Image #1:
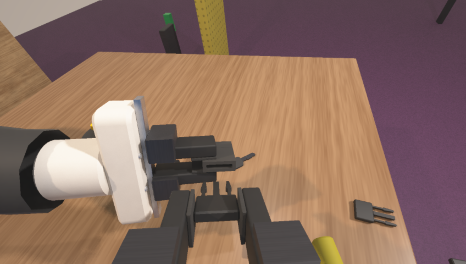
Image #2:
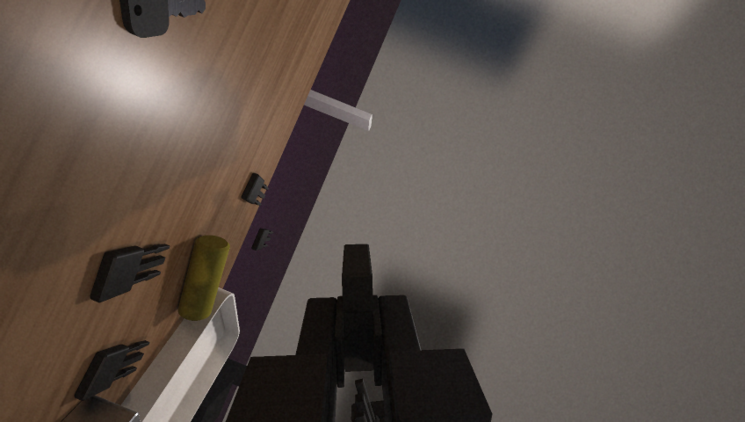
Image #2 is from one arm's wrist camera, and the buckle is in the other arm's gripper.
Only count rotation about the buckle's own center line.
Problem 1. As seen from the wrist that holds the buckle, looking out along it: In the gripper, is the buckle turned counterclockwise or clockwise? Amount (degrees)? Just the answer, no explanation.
0°
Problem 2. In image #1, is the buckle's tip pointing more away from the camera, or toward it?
Away
